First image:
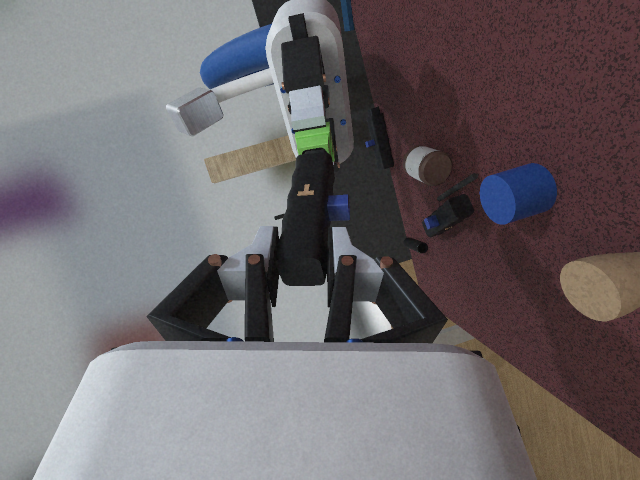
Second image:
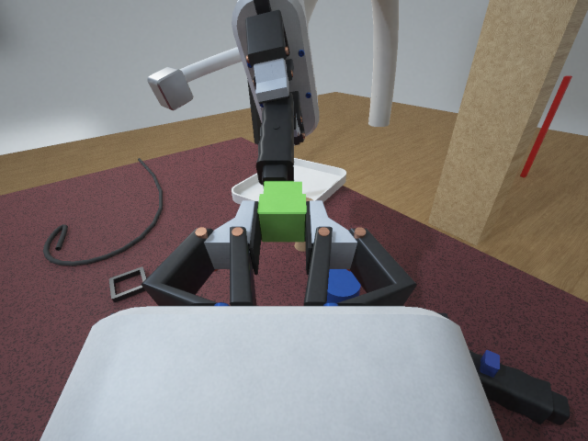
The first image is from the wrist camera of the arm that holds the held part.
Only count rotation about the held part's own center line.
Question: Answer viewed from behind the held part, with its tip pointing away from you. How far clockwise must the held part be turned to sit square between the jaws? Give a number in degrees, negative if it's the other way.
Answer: +10

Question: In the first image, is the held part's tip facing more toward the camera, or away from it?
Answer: Away

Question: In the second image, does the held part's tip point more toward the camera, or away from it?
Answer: Toward

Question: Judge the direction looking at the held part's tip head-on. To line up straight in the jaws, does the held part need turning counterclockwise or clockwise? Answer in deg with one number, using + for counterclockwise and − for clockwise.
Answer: +10
